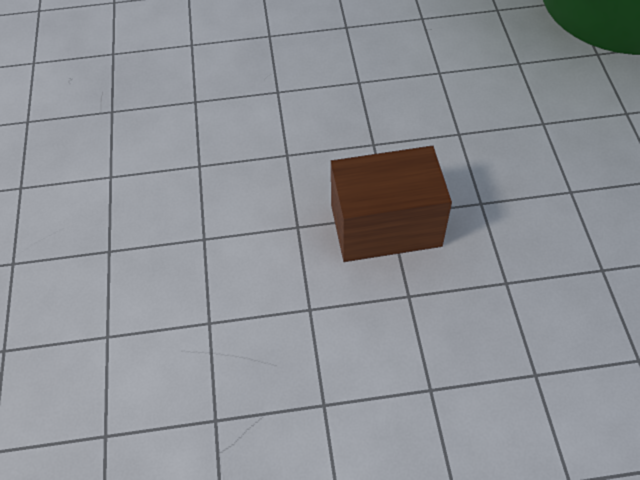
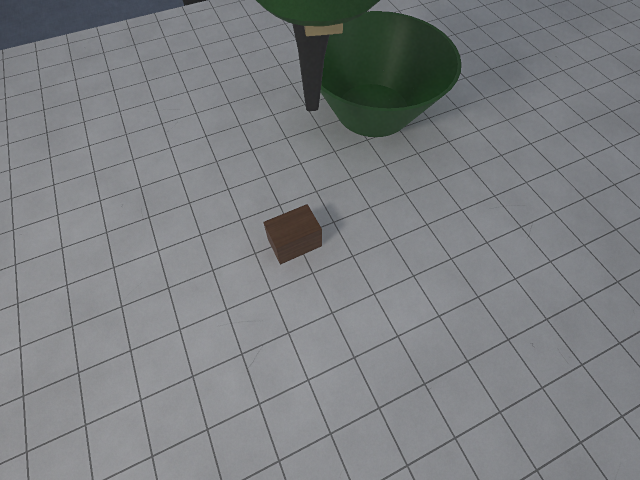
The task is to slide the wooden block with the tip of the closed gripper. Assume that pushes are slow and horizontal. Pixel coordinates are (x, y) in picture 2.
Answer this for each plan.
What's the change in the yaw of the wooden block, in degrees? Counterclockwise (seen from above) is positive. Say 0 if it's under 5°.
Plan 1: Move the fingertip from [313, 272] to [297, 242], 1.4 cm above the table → 0
